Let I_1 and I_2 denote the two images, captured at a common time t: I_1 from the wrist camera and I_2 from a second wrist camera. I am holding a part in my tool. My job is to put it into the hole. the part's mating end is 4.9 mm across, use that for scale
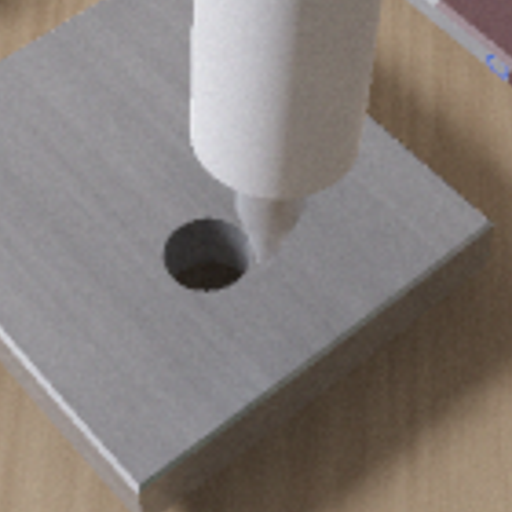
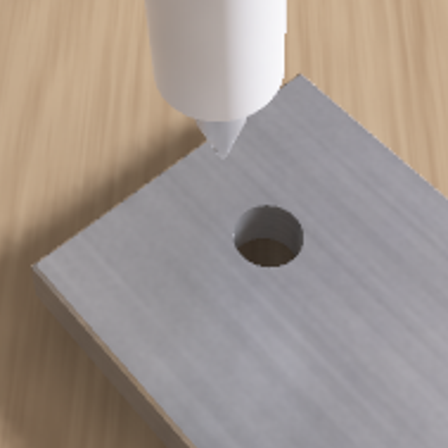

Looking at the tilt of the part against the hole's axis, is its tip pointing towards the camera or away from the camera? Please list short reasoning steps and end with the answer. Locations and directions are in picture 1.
Tip at [264, 264]
20 mm back along its center line: [280, 80]
If it were straight, that would be at [263, 92]
The difference has a component of 12.5 px away from the camera
At about 11.96 px/mm, that's 12.5 / 11.96 = 1.0 mm
Its top leans asin(1.0 / 20) = 3° that way, so its tip points towards the camera
=> Towards
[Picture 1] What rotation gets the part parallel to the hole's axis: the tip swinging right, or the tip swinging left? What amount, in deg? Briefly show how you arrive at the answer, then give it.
Tip at [264, 264]
20 mm back along its center line: [280, 80]
If it were straight, that would be at [263, 92]
The difference has a component of 17.9 px right
At about 15.58 px/mm, that's 17.9 / 15.58 = 1.1 mm
Its top leans asin(1.1 / 20) = 3° that way, so its tip points left
=> 3 degrees right
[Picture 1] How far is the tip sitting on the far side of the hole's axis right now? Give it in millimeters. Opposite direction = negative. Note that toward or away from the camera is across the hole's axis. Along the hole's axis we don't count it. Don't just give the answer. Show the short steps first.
Picture 1: tip at [264, 264], hole at [207, 254]
Picture 2: tip at [222, 155], hole at [268, 235]
Let g be the gap along the axis, d the offset away from picture 1's camera, and s the offset to the right in picture 1
s ≈ 4.4 mm
In picture 1 it looks -1.0 mm out along the axis: 0.55 g + 0.83 d - 0.03 s = -1.0
In picture 2 it looks 7.1 mm out along the axis: 0.51 g - 0.84 d - 0.16 s = 7.1
Solving: g = 6.5 mm, d = -5.3 mm
=> -5.3
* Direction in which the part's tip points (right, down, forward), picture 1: [-0.06, 0.67, 0.74]
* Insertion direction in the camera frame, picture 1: [0.00, 0.63, 0.78]
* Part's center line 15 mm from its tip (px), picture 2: [218, 65]
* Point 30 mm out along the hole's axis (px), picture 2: [290, 40]
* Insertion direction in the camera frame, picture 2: [0.00, 0.63, 0.78]
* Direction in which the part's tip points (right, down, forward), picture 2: [0.06, 0.59, 0.81]
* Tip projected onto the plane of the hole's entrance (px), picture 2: [220, 191]
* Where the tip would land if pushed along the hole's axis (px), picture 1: [264, 309]
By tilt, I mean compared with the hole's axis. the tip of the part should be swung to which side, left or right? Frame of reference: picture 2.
left
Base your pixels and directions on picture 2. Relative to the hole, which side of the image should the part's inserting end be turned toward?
Left
